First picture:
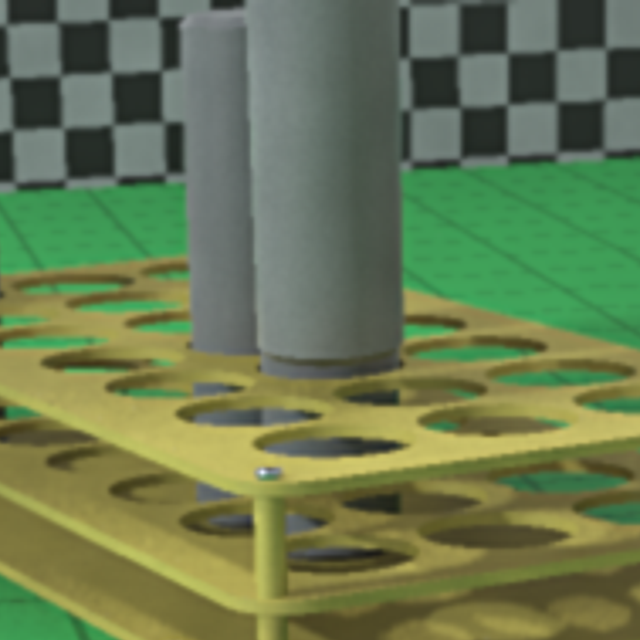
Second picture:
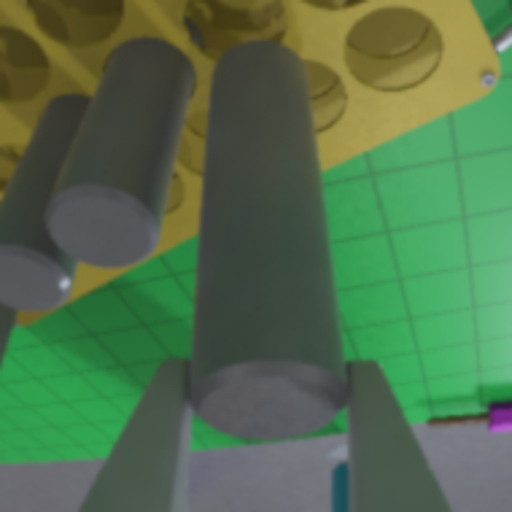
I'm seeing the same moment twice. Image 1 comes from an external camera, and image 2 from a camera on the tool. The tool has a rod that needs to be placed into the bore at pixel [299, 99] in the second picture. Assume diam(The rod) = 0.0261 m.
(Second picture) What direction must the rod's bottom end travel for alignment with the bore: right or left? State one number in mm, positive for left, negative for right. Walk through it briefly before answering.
Tip at (259, 78), bore at (299, 99)
Gap along the axis ≈ 8.5 mm
Pushed straight in, it lands at (261, 62)
Its miss has a component of 39.4 px left
Scale that way ≈ 3.49 px/mm
Offset = 39.4 / 3.49 = 11.3 mm
=> -11.3
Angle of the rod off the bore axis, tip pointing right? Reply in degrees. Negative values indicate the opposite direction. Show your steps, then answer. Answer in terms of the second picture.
Tip at (259, 78)
50 mm back along its center line: (262, 205)
If it were straight, that would be at (249, 205)
The difference has a component of 13.6 px right
At about 4.78 px/mm, that's 13.6 / 4.78 = 2.8 mm
Its back end leans asin(2.8 / 50) = 3° that way, so its tip points left
=> -3
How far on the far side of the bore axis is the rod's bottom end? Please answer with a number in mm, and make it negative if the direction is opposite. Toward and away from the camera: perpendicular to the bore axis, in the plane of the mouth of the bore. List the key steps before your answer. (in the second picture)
The second picture: tip at (259, 78), bore at (299, 99)
The first picture: tip at (331, 351), bore at (253, 411)
Let g be the gap along the axis, d the offset away from the second picture's camera, and s the offset to the right in the second picture
s ≈ -11.3 mm
In the second picture it looks -5.9 mm out along the axis: 0.56 g + 0.83 d + 0.05 s = -5.9
In the first picture it looks 10.0 mm out along the axis: 0.98 g + 0.03 d - 0.19 s = 10.0
Solving: g = 8.4 mm, d = -12.1 mm
=> -12.1
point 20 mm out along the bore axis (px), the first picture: (250, 296)
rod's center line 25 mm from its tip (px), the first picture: (327, 209)
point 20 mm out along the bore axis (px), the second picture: (299, 140)
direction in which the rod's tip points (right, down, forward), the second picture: [-0.06, -0.79, 0.61]
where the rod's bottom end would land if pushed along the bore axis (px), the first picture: (332, 399)
